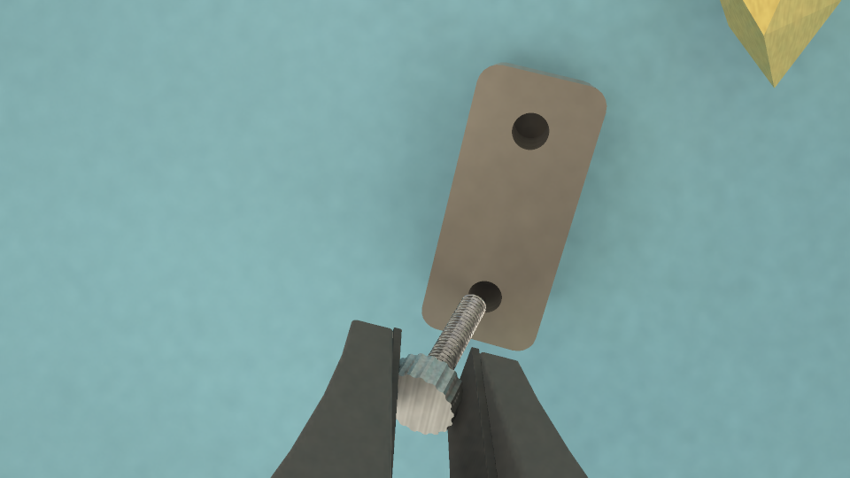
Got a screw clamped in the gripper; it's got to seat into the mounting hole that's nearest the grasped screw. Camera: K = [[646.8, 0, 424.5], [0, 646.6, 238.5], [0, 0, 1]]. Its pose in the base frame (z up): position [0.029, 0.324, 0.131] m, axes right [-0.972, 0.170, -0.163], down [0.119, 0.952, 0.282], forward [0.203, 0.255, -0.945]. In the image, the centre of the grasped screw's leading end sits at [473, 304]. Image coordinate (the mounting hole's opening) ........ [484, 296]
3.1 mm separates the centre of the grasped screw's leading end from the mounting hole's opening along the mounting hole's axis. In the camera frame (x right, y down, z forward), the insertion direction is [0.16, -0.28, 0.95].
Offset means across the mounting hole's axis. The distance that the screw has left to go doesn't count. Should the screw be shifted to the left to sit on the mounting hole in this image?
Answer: No

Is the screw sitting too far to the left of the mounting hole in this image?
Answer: Yes

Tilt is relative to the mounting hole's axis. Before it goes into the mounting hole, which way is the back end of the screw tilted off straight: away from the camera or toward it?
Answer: The back end is tilted 17° away from the camera.

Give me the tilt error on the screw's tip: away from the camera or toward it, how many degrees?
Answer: Toward the camera, 17°

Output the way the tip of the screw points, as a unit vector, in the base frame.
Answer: [-0.27, -0.20, -0.94]

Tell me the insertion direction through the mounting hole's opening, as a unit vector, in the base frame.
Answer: [0.00, 0.00, -1.00]

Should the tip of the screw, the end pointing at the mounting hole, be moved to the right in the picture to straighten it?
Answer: No

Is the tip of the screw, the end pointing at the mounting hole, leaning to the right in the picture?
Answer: Yes

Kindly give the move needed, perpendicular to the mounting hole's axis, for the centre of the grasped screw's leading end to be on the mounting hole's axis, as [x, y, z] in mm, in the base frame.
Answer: [-1.8, -0.1, 0.0]

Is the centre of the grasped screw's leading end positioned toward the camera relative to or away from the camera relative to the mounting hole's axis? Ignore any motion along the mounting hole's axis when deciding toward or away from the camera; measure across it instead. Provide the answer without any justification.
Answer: Away

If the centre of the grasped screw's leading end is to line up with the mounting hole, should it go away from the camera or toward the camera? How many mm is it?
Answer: Toward, 0.7 mm
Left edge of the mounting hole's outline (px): [468, 293]
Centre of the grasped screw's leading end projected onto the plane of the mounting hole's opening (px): [475, 298]
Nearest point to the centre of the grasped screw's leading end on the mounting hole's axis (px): [483, 303]
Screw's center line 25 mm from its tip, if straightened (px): [458, 368]
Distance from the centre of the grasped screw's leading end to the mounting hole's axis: 1.8 mm
